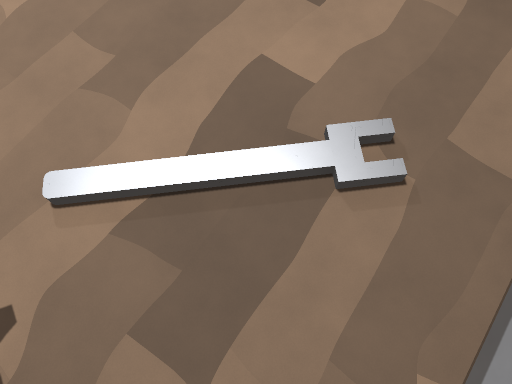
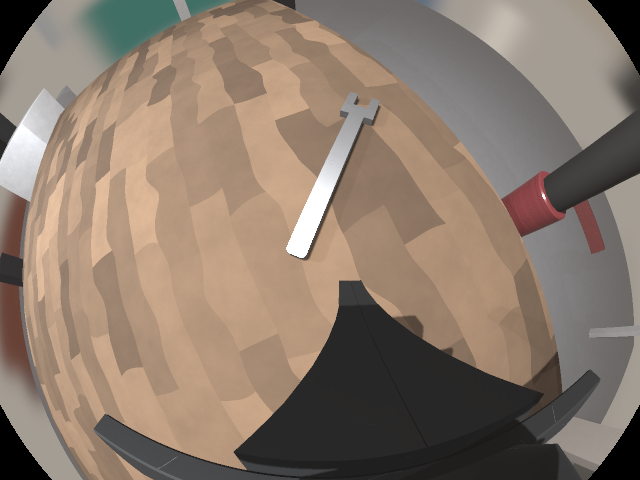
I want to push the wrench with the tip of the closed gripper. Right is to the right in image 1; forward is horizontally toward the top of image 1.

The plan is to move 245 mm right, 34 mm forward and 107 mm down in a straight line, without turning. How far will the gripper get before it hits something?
About 255 mm
